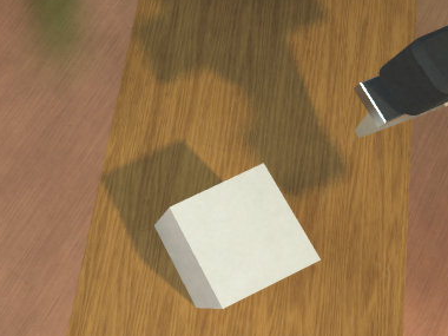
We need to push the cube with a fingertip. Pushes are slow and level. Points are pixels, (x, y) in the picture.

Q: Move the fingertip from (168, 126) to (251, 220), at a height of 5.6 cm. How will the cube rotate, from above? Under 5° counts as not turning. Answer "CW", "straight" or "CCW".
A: CW
